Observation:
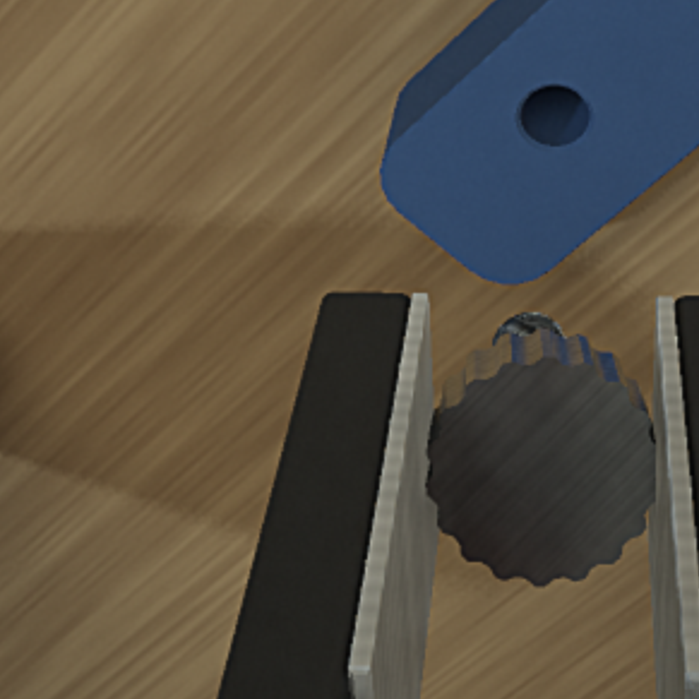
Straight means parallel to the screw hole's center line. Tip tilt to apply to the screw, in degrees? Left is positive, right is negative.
-3°
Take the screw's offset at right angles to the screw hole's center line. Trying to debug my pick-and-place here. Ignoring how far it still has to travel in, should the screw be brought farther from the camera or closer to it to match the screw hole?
Farther
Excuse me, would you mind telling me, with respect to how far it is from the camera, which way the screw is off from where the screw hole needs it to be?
Too near the camera
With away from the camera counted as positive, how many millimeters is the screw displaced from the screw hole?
-2.7 mm
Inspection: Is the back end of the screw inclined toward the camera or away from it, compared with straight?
The back end is inclined 20° toward the camera.
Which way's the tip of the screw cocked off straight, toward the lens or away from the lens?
Away
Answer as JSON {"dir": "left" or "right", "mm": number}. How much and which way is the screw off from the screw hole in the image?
{"dir": "left", "mm": 1.4}
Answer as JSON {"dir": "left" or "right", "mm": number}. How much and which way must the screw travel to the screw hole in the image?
{"dir": "right", "mm": 1.4}
